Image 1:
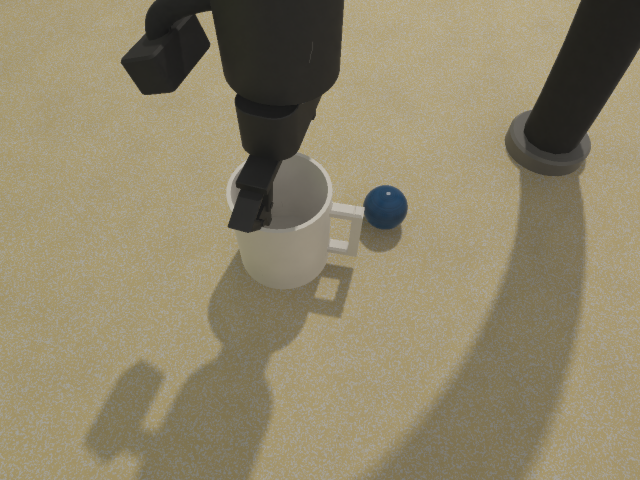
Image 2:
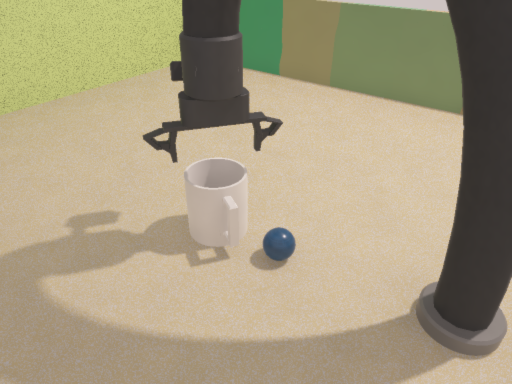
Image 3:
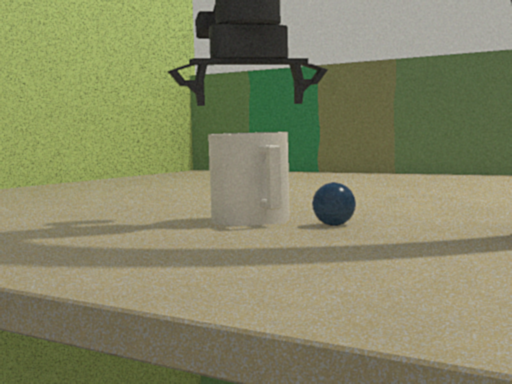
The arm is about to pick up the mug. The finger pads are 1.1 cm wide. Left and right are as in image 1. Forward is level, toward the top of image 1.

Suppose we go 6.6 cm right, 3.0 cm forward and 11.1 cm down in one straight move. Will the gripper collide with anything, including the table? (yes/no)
yes
